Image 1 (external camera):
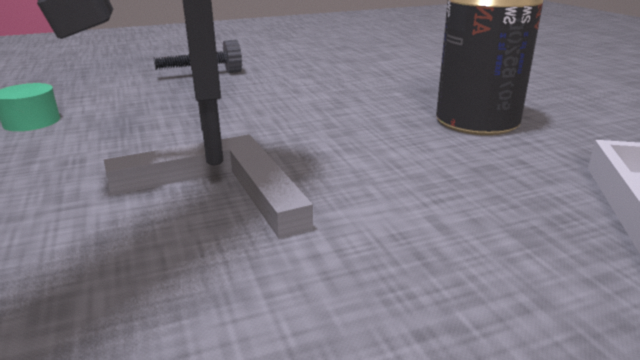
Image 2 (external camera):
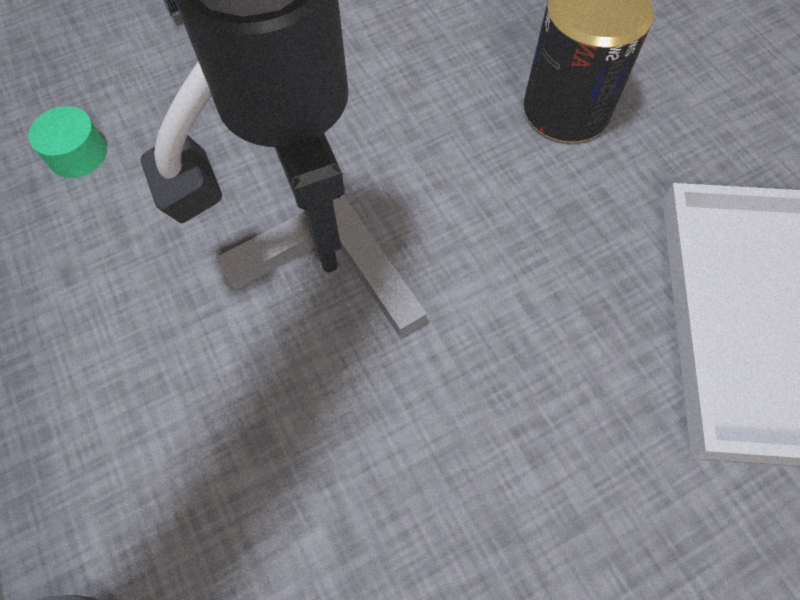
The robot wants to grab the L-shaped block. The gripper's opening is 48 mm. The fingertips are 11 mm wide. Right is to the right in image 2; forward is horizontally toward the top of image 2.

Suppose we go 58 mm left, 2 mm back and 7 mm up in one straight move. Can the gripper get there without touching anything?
Yes.
